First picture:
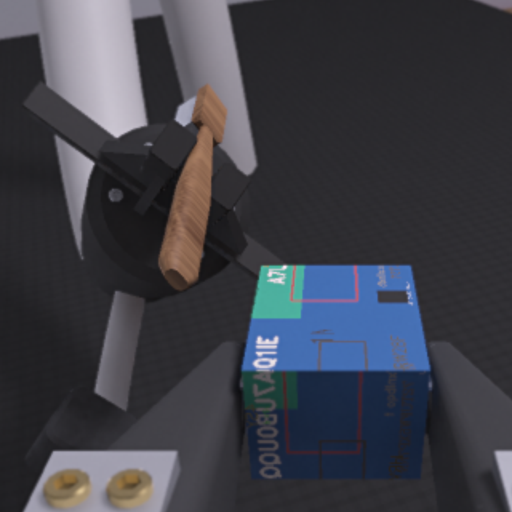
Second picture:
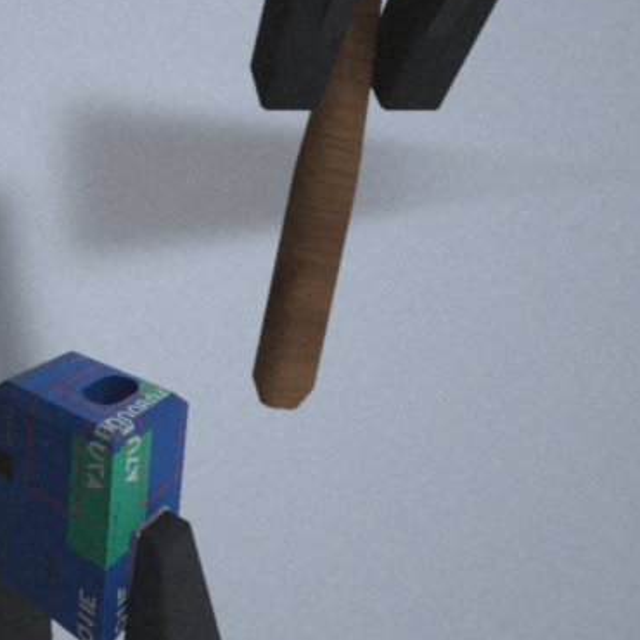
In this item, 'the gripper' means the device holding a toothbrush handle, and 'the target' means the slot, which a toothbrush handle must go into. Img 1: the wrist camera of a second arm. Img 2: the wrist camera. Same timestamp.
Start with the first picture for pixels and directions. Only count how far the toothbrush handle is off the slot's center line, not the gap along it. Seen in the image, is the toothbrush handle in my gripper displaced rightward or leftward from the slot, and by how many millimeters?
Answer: Leftward, 33.1 mm

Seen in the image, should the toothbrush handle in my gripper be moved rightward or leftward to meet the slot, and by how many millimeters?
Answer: Rightward, 33.1 mm

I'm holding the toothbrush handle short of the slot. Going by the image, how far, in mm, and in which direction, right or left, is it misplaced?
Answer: 33.1 mm, left

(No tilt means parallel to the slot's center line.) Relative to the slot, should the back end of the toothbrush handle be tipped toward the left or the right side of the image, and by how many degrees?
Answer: Toward the right side, 4.3 degrees

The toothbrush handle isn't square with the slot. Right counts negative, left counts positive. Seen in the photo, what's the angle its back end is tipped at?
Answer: 4.3°

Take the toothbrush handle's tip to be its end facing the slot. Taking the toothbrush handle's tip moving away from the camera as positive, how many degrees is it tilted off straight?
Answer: 8.0°

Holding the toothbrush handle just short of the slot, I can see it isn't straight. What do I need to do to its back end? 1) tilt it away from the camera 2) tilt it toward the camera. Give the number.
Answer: 1
